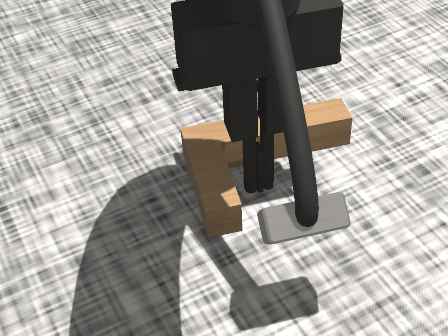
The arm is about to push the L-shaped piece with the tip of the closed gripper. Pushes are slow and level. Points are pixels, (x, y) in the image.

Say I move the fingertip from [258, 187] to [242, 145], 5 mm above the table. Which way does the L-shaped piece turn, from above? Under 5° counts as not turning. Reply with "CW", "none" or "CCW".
none
